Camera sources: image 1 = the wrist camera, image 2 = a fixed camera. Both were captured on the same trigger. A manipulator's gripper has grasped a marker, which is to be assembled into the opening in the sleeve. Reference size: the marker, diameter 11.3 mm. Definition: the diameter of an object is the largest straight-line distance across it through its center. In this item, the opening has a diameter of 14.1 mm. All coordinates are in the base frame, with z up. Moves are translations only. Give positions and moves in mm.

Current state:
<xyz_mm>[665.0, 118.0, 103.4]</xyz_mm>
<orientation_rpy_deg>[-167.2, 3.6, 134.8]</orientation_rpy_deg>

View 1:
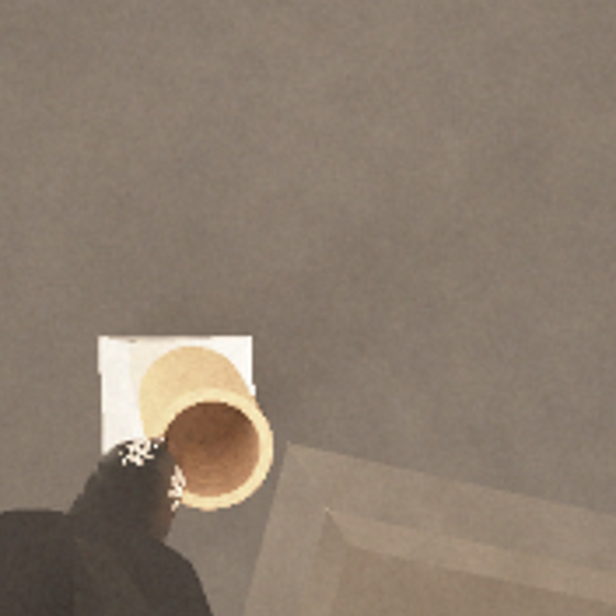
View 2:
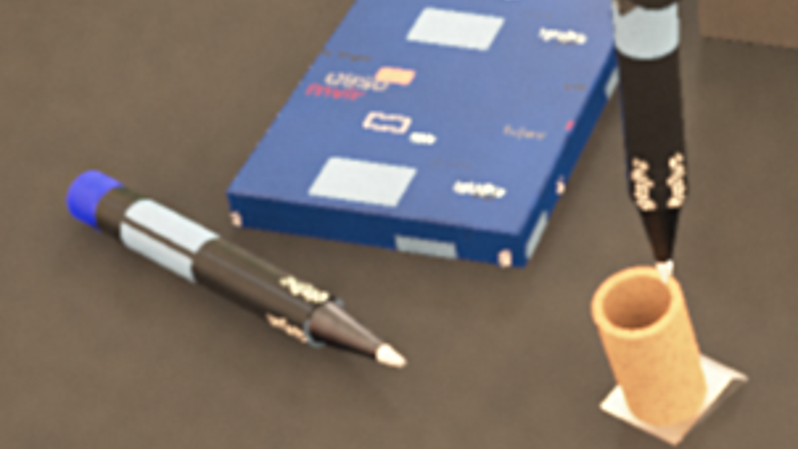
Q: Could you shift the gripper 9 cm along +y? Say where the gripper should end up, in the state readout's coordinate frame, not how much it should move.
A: [665.0, 208.0, 103.4]
